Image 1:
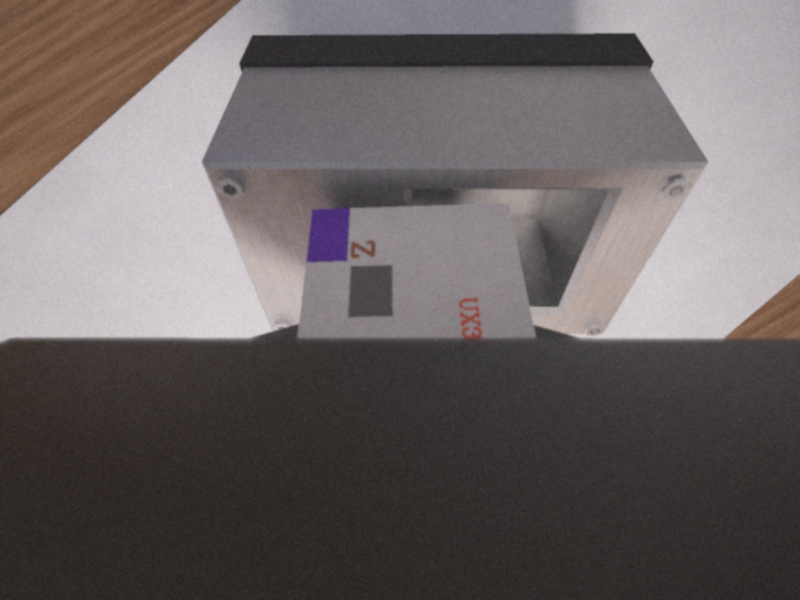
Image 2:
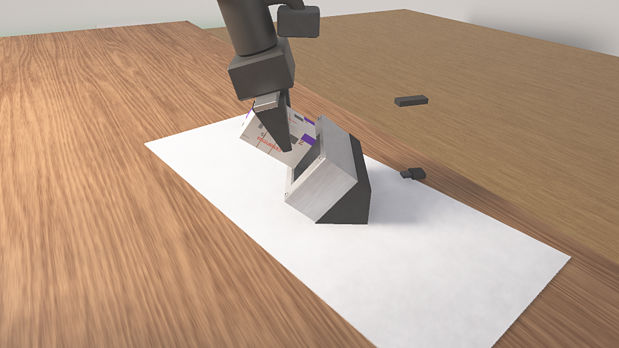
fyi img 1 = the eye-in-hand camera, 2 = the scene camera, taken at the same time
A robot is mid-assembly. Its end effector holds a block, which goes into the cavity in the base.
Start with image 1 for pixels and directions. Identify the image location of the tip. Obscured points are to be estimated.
(410, 265)
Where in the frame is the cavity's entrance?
(496, 261)
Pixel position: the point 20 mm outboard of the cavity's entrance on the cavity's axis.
(505, 321)
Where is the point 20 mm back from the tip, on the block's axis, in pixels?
(413, 331)
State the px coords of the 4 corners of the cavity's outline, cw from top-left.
(412, 194), (611, 195), (559, 312), (410, 311)
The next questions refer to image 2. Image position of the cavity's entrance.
(305, 158)
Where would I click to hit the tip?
(304, 145)
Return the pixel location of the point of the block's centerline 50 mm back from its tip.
(267, 123)
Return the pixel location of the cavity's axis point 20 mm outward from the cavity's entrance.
(291, 148)
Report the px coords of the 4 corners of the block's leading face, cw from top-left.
(314, 123), (316, 140), (293, 169), (293, 150)
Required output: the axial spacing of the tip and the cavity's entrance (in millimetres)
3.8 mm
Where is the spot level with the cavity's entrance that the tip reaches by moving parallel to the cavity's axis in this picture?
(307, 147)
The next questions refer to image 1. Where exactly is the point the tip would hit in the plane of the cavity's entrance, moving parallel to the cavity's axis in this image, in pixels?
(410, 254)
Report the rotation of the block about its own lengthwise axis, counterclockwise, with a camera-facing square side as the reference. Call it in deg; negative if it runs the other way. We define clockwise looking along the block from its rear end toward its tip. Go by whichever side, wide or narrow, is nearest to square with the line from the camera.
-1
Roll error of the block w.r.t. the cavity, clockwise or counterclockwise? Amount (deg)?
Counterclockwise, 1°
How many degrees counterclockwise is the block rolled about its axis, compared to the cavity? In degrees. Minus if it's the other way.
1
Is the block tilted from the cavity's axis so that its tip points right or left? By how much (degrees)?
Left, 1°
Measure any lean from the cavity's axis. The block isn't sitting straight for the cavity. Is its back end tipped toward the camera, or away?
Away
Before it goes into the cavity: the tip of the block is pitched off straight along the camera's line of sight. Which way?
Toward the lens
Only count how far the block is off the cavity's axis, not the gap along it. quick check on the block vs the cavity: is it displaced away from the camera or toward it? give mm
toward the camera, 5.5 mm
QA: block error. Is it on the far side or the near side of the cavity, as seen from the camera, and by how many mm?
Near side, 5.5 mm
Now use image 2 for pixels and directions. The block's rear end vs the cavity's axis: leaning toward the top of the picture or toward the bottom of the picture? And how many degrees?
Down, 5°
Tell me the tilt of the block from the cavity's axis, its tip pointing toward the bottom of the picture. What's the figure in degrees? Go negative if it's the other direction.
-5
